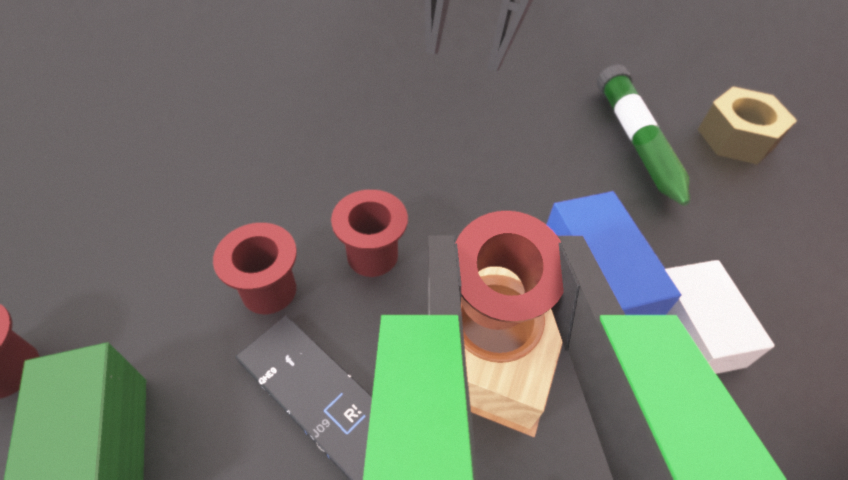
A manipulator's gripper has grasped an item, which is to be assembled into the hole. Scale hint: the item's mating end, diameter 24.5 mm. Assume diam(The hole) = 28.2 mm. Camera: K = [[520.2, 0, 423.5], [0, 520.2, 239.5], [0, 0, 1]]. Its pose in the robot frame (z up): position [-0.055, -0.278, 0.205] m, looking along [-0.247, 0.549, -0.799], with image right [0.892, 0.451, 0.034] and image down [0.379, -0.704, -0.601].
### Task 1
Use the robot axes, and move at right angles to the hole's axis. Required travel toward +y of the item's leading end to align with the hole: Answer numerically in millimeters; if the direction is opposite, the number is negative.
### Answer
5
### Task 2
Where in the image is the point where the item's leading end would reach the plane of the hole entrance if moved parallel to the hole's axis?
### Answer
[488, 324]
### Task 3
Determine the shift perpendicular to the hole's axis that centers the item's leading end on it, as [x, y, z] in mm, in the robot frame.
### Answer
[1.7, 5.2, 0.4]
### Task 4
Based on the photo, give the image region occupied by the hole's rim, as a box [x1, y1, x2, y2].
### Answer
[460, 282, 534, 350]
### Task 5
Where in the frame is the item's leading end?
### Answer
[496, 293]
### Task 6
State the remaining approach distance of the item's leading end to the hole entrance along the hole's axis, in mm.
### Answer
26 mm
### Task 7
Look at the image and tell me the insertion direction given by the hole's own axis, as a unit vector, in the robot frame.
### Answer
[-0.01, 0.08, -1.00]
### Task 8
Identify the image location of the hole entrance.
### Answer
[497, 315]
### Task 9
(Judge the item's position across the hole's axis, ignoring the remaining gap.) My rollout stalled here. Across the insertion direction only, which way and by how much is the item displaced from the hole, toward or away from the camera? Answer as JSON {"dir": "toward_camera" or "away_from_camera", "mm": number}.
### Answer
{"dir": "toward_camera", "mm": 5}
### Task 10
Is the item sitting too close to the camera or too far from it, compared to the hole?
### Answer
Too close
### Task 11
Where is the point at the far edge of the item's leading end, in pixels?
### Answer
[506, 260]
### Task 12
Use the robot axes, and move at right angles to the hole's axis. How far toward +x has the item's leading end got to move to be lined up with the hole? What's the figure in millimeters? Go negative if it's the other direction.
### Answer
2
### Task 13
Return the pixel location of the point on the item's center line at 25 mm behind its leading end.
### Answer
[508, 267]
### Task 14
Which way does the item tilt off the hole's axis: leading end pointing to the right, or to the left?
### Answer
Left
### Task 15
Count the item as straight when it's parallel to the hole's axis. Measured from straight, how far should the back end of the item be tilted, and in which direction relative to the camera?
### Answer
9°, away from the camera
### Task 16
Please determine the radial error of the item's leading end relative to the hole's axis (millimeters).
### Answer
5 mm
